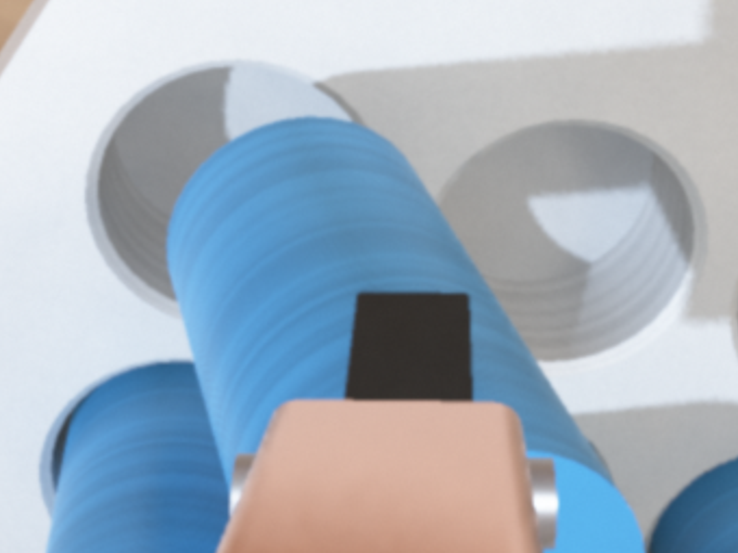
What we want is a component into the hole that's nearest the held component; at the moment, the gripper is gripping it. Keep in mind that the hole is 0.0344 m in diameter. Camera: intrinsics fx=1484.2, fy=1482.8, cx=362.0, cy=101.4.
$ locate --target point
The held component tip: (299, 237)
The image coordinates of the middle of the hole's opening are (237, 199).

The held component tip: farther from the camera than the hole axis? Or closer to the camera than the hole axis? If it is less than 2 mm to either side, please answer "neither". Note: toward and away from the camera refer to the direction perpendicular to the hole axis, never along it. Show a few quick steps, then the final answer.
Leading end at (299, 237), hole at (237, 199)
Gap along the axis ≈ 10.7 mm
Pushed straight in, it lands at (297, 196)
Its miss has a component of 1.9 px closer to the camera
Scale that way ≈ 7.26 px/mm
Offset = 1.9 / 7.26 = 0.3 mm
So: neither
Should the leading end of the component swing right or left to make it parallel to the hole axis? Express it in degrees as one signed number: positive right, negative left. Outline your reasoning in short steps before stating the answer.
Leading end at (299, 237)
20 mm back along its center line: (340, 329)
If it were straight, that would be at (305, 328)
The difference has a component of 35.8 px right
At about 9.57 px/mm, that's 35.8 / 9.57 = 3.7 mm
Its tail end leans asin(3.7 / 20) = 11° that way, so its leading end points left
So: +11
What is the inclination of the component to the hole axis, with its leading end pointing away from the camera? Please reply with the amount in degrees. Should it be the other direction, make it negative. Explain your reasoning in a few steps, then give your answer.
Leading end at (299, 237)
20 mm back along its center line: (340, 329)
If it were straight, that would be at (305, 328)
The difference has a component of 3.9 px farther from the camera
At about 8.22 px/mm, that's 3.9 / 8.22 = 0.5 mm
Its tail end leans asin(0.5 / 20) = 1° that way, so its leading end points closer to the camera
So: -1
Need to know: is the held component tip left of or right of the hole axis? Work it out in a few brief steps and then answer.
Leading end at (299, 237), hole at (237, 199)
Gap along the axis ≈ 10.7 mm
Pushed straight in, it lands at (297, 196)
Its miss has a component of 60.0 px right
Scale that way ≈ 8.14 px/mm
Offset = 60.0 / 8.14 = 7.4 mm
So: Right
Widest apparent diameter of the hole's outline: 280 px
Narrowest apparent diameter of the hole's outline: 248 px
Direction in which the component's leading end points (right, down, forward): [-0.25, -0.40, 0.88]
